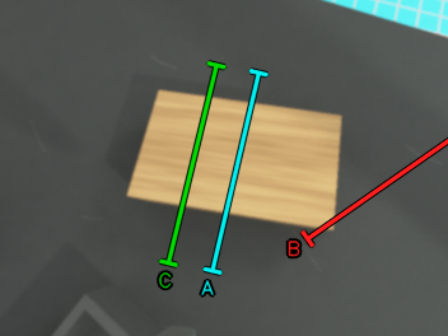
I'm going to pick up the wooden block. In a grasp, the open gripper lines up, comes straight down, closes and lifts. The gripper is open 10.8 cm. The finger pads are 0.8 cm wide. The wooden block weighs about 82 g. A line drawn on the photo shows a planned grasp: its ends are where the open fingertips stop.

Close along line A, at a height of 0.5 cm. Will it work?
Yes
